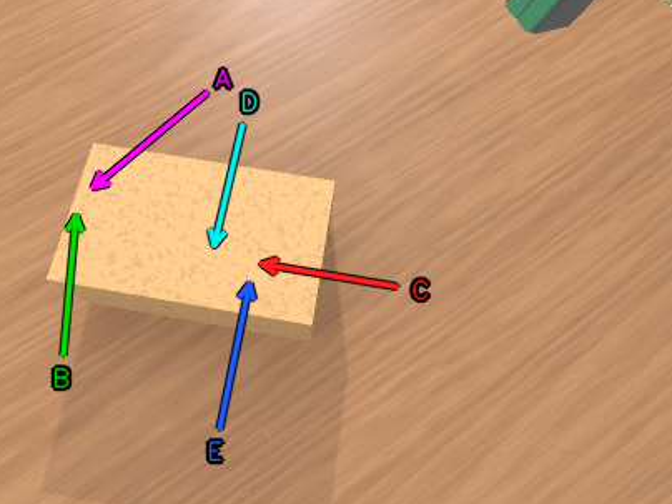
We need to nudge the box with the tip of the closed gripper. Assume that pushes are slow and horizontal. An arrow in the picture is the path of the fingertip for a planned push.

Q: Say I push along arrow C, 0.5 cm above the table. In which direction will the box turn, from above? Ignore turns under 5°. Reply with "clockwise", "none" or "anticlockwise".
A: none
